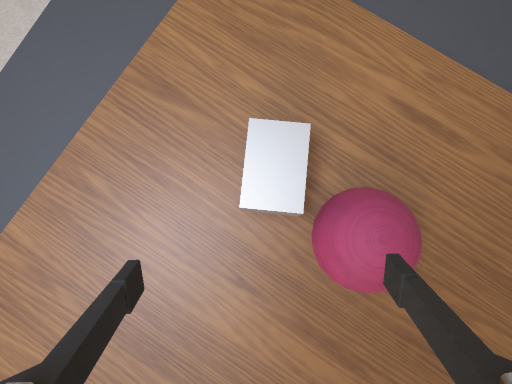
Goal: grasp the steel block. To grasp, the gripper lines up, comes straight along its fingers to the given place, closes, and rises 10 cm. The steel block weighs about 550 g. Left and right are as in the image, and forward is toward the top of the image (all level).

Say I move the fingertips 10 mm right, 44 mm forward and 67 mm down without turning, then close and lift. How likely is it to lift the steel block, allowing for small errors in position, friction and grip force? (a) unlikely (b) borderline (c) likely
a

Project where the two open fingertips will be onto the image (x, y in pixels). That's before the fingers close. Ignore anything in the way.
(204, 186) and (355, 181)

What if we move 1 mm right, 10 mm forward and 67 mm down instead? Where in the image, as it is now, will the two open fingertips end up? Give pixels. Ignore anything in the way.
(187, 243) and (341, 239)

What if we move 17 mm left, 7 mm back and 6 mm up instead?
(90, 295) and (344, 289)

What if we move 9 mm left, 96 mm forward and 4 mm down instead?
(136, 46) and (348, 39)

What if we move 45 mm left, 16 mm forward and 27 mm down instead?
(72, 233) and (265, 228)
